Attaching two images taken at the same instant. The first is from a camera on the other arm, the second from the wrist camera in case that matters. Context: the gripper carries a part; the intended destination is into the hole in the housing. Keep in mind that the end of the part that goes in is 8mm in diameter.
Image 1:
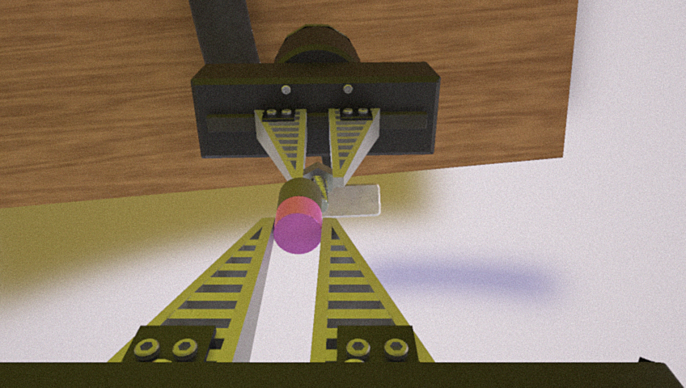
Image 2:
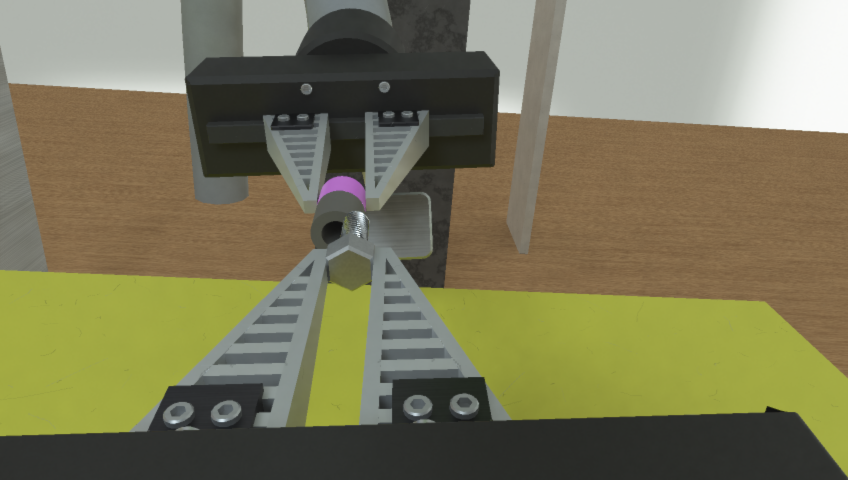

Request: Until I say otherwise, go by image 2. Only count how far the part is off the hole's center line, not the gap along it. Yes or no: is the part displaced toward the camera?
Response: Yes
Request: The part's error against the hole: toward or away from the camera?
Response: Toward
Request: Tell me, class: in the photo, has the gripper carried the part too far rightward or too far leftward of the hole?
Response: It has carried it too far rightward.
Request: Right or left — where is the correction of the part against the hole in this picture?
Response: Left
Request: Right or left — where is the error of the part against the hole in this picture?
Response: Right
